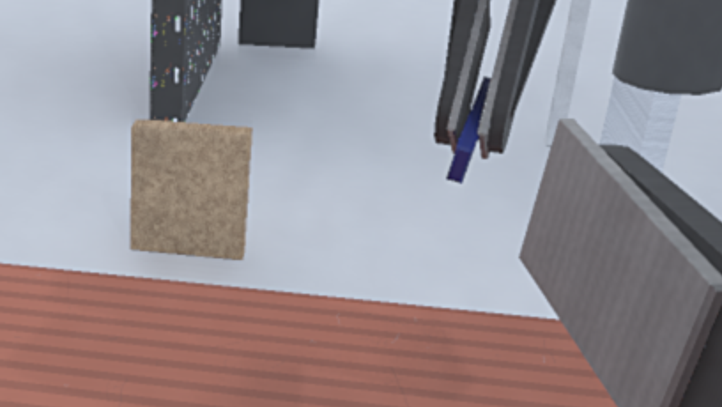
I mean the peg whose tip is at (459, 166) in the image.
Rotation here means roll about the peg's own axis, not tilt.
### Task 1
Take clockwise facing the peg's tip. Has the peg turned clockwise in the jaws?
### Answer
yes
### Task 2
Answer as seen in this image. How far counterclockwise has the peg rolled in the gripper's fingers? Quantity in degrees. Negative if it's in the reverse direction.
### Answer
-9
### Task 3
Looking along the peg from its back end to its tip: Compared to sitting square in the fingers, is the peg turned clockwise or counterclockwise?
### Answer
counterclockwise
